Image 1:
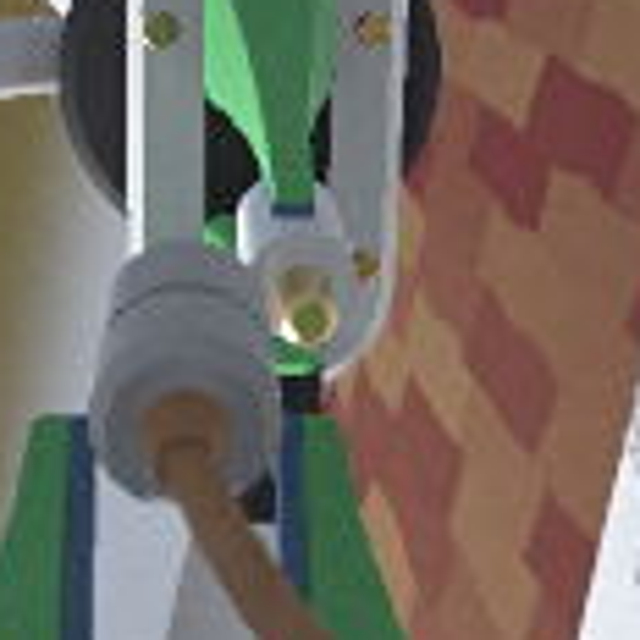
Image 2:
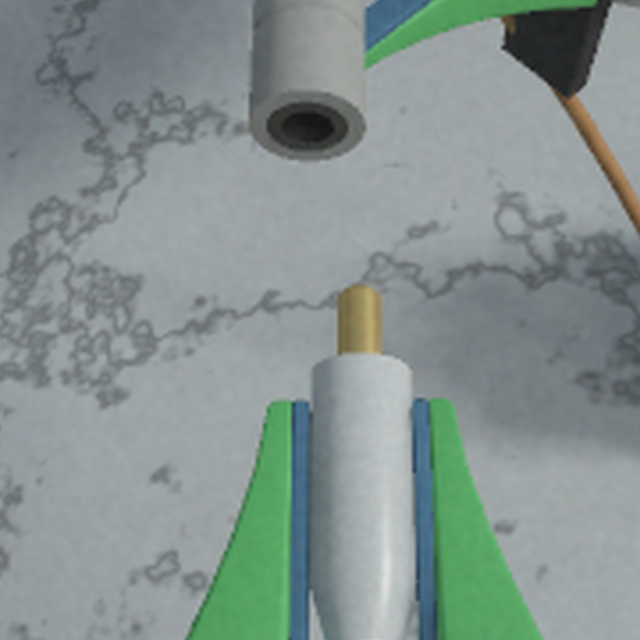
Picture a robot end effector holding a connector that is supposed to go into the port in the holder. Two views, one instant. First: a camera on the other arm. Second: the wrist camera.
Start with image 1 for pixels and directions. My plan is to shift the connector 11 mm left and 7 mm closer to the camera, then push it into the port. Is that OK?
Yes. It's already straight, so go ahead.

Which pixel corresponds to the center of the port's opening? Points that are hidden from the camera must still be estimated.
(185, 318)

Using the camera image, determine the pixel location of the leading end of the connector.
(309, 322)

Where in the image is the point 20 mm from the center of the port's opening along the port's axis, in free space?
(185, 251)

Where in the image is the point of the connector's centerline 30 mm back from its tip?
(290, 236)

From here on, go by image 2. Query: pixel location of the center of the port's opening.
(307, 127)

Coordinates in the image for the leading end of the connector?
(359, 291)

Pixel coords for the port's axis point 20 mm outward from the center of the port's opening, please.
(305, 274)

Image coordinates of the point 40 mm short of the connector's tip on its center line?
(363, 619)

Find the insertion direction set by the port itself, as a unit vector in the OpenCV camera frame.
[-0.02, -0.92, 0.40]

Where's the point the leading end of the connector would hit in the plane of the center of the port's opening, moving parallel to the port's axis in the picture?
(358, 182)

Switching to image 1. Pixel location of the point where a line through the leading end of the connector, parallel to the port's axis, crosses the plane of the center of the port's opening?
(323, 383)

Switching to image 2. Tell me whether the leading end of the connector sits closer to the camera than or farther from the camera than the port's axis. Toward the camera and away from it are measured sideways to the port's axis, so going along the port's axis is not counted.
Farther

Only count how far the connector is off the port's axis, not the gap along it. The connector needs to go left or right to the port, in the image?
Left

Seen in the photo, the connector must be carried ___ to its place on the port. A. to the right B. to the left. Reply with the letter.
B
